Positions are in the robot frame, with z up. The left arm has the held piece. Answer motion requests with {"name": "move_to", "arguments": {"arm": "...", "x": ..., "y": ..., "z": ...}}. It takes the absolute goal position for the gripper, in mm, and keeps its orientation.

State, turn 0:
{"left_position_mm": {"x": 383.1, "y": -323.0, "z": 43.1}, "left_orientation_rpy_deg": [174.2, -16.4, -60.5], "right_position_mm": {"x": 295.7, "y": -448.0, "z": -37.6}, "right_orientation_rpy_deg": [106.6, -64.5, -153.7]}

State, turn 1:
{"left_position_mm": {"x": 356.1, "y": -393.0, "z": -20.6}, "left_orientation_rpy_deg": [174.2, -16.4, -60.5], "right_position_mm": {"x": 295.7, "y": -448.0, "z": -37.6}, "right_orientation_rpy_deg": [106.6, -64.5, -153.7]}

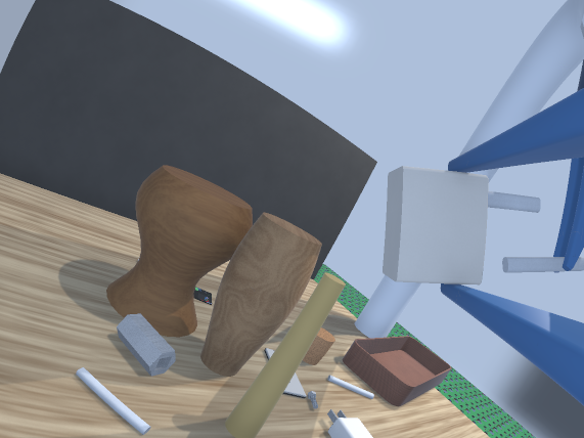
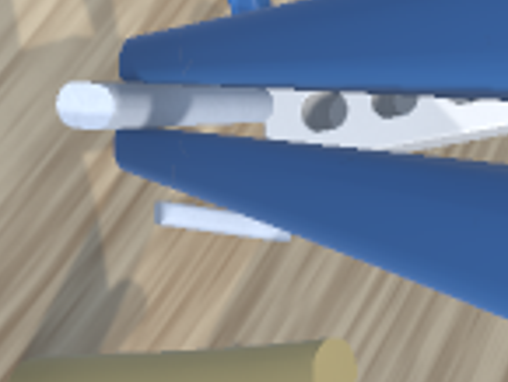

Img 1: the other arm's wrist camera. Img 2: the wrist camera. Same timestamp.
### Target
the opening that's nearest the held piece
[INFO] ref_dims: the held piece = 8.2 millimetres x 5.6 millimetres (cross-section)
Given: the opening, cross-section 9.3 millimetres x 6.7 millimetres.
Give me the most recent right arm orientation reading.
[106.6, -64.5, -153.7]

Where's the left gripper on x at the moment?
356.1

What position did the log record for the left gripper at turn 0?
{"x": 383.1, "y": -323.0, "z": 43.1}

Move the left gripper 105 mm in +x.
{"name": "move_to", "arguments": {"arm": "left", "x": 461.1, "y": -393.0, "z": -20.6}}
